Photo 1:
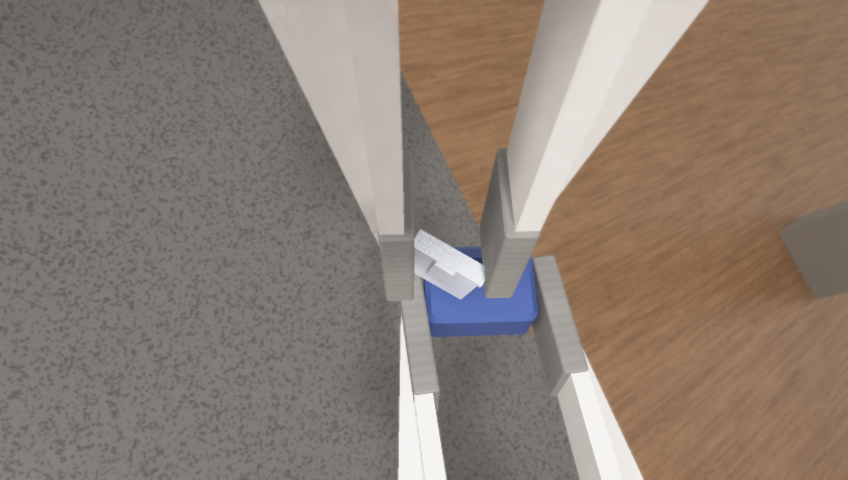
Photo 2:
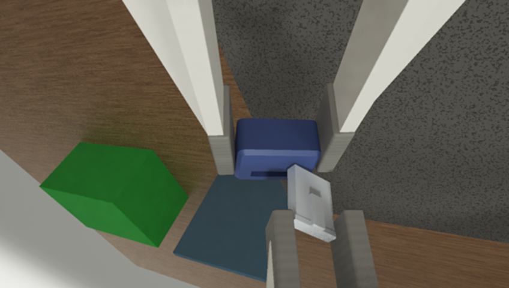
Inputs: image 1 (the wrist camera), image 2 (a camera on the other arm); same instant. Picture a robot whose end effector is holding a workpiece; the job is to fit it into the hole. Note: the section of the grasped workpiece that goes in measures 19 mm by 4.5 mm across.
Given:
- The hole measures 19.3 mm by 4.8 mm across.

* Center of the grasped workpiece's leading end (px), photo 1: [435, 277]
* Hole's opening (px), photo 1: [480, 265]
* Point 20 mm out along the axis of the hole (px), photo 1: [487, 237]
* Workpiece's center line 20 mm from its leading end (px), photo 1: [447, 261]
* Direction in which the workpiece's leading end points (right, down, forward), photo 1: [-0.13, 0.26, 0.96]
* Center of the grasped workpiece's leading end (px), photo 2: [309, 175]
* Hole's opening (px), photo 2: [273, 174]
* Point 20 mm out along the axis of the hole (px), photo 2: [277, 220]
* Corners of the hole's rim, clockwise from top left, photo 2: [251, 171], [297, 171], [295, 176], [250, 176]
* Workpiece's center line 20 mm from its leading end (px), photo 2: [311, 219]
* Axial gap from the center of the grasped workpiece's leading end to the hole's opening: 2.8 mm
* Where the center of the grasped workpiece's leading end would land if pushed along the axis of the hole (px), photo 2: [308, 169]
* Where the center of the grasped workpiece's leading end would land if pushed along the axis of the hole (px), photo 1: [435, 280]
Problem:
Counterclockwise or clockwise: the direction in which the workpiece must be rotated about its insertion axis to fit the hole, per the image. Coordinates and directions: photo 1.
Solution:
counterclockwise
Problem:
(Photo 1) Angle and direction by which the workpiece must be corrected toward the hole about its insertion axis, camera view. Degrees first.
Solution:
30° counterclockwise
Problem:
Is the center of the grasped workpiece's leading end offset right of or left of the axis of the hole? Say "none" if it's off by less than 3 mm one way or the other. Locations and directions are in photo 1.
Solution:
Left
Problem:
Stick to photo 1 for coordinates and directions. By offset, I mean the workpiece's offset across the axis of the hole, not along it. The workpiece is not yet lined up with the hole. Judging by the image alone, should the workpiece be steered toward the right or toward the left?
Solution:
Toward the right
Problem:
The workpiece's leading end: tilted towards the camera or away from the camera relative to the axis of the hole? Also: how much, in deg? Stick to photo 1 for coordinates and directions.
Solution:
Away, 8°
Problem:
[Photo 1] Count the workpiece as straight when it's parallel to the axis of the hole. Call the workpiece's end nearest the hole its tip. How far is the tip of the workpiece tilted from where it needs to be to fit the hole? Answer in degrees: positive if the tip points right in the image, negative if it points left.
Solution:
-9°
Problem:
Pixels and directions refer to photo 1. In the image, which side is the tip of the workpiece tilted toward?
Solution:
Left
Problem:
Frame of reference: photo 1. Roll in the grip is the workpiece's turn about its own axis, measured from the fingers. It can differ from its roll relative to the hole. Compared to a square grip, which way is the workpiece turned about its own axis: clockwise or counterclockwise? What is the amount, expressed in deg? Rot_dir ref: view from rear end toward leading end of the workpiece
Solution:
Clockwise, 31°
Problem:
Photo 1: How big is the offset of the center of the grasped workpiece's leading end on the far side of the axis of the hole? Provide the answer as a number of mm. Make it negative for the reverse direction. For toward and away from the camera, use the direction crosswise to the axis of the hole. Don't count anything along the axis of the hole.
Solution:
-7.4
